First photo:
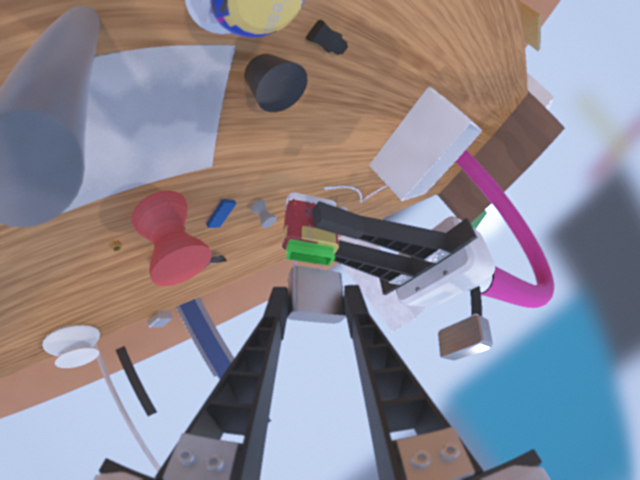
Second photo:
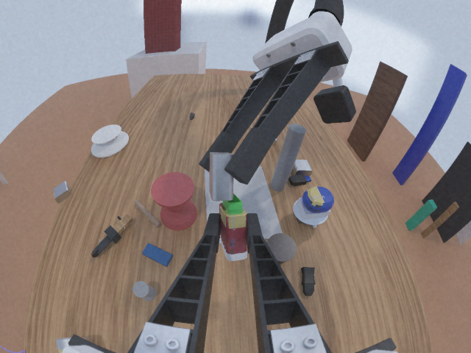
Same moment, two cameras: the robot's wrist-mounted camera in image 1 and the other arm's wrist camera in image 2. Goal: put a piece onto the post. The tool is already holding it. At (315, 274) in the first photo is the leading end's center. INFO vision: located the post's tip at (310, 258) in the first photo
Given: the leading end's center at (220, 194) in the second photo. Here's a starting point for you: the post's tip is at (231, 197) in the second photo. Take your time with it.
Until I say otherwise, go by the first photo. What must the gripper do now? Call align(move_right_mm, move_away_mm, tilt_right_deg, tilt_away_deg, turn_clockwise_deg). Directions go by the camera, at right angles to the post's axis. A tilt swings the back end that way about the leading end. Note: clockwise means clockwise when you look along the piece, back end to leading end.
align(-3.2, -11.3, -2, 2, -3)
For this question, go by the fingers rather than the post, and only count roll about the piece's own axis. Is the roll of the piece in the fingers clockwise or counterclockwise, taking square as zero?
Clockwise
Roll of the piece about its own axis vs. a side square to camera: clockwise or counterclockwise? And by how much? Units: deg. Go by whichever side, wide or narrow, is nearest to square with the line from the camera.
Clockwise, 21 deg
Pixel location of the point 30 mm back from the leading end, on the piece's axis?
(317, 317)
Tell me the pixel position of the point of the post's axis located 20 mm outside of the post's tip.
(309, 287)
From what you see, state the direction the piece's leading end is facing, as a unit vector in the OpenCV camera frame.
[-0.05, -0.79, 0.61]
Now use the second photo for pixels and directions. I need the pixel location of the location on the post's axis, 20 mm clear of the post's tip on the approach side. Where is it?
(230, 172)
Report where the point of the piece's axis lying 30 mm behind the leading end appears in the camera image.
(220, 153)
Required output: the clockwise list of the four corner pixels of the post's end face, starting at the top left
(222, 194), (233, 193), (243, 202), (228, 203)
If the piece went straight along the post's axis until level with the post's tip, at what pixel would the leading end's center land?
(220, 201)
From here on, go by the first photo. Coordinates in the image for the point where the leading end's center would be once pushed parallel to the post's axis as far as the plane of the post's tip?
(315, 267)
